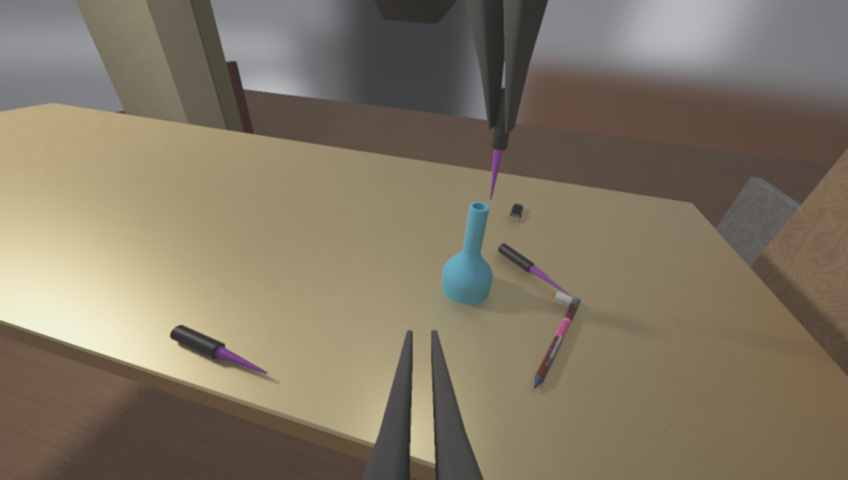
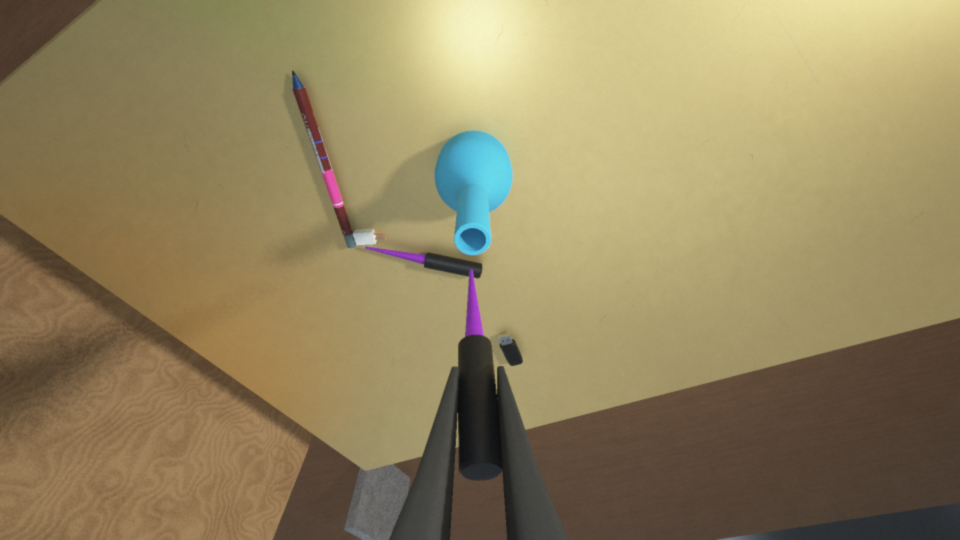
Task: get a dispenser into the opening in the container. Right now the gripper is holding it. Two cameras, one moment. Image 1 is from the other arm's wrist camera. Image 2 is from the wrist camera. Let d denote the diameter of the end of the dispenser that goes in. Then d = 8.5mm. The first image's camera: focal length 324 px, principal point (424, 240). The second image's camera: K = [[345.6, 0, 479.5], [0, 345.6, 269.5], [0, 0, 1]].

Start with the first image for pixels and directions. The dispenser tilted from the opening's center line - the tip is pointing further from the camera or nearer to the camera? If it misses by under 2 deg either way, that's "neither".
nearer
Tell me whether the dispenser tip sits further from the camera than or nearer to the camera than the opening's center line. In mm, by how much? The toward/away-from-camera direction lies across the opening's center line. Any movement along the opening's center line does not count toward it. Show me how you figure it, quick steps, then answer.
The first image: tip at (490, 199), opening at (479, 206)
The second image: tip at (470, 270), opening at (472, 240)
Let g be the gap along the axis, d the offset away from the first image's camera, and s the offset to the right in the first image
s ≈ 8.9 mm
In the first image it looks 8.0 mm out along the axis: 0.89 g + 0.47 d - 0.01 s = 8.0
In the second image it looks 15.7 mm out along the axis: 0.51 g + 0.76 d + 0.41 s = 15.7
Solving: g = 1.1 mm, d = 15.1 mm
Final answer: further, 15.1 mm
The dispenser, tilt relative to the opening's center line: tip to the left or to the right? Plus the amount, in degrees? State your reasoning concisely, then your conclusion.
Tip at (490, 199)
50 mm back along its center line: (499, 148)
If it were straight, that would be at (500, 149)
The difference has a component of 1.5 px to the left
At about 1.15 px/mm, that's 1.5 / 1.15 = 1.3 mm
Its tail end leans asin(1.3 / 50) = 1° that way, so its tip points to the right
Final answer: right, 1 deg
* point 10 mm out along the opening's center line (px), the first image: (481, 196)
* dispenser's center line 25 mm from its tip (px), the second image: (472, 302)
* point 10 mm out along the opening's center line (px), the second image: (472, 250)
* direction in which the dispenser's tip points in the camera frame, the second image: [-0.05, -0.60, 0.80]
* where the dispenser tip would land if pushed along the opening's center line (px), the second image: (470, 269)
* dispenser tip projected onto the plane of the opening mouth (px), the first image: (490, 200)
